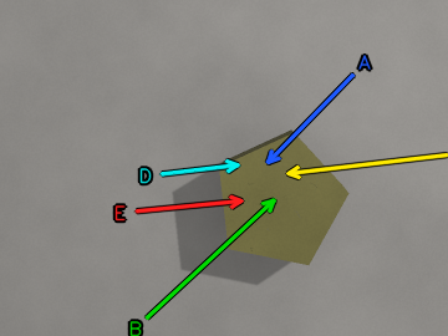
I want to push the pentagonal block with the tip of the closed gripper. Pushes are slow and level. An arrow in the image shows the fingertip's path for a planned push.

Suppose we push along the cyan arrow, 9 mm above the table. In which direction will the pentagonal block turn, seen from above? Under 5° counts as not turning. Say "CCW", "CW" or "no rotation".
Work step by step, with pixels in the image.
The push goes from (162, 174) to (237, 165).
In the image, it goes mostly right.
The center of mass is at (279, 197).
The push's line passes above the center of mass.
Pushing right, above the center of mass, turns it clockwise.
Answer: CW
